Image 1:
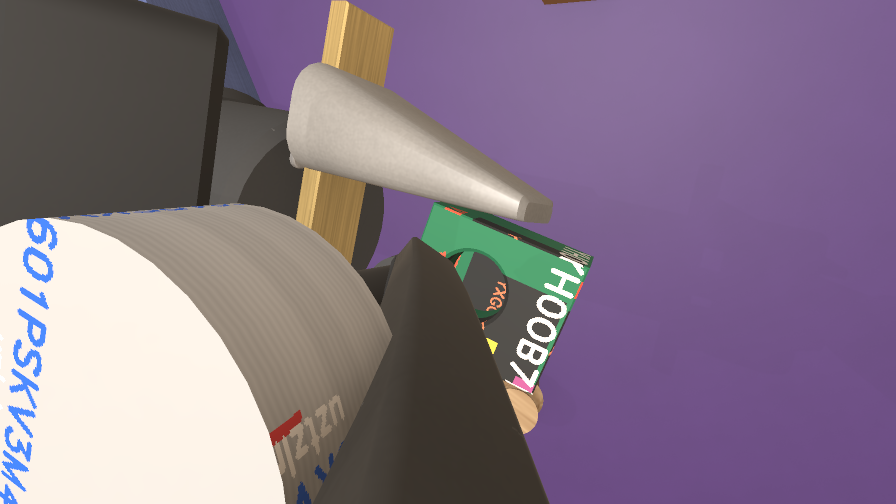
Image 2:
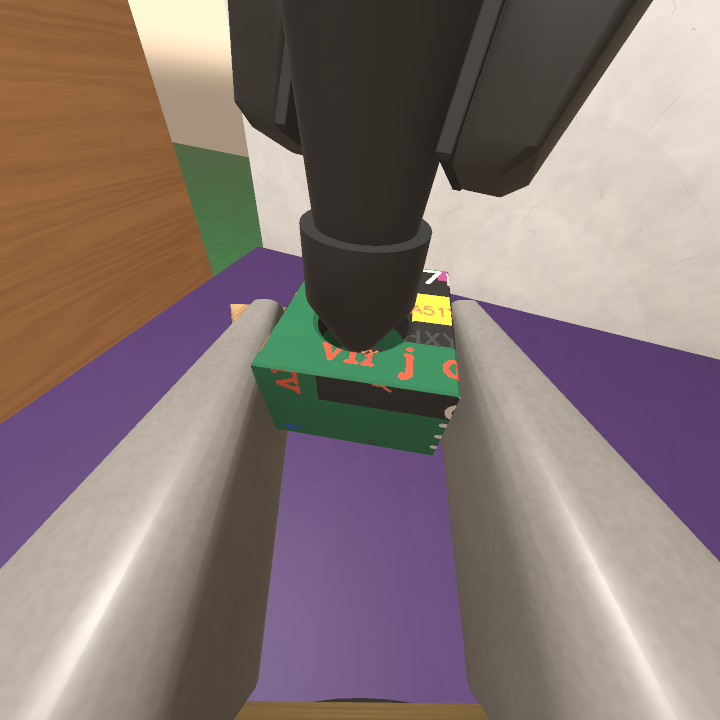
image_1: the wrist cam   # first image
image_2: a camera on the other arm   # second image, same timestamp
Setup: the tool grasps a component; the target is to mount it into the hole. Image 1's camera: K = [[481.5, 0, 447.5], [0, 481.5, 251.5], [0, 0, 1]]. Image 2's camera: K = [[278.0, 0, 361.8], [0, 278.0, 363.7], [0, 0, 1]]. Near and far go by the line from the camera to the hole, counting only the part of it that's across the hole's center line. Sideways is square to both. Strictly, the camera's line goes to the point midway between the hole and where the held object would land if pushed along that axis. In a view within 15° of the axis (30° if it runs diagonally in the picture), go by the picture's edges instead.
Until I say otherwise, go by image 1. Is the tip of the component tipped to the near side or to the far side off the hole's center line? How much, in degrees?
Near side, 1°

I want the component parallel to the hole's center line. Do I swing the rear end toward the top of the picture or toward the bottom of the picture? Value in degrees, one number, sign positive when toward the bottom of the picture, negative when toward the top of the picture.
-1

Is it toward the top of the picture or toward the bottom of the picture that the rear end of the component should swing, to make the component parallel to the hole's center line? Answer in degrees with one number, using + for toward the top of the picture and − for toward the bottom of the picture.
1

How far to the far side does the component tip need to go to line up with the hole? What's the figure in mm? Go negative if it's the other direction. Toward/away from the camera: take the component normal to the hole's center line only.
-5
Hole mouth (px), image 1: (468, 288)
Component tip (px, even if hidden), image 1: (432, 276)
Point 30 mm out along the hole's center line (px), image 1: (405, 330)
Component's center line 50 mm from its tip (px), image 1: (249, 375)
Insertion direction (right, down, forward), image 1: [0.33, -0.12, 0.94]
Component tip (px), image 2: (357, 338)
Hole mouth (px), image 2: (363, 318)
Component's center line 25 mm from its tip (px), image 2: (377, 72)
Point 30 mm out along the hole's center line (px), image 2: (379, 18)
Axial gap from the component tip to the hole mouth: 2 mm
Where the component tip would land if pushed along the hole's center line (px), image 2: (357, 349)
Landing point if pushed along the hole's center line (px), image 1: (435, 274)
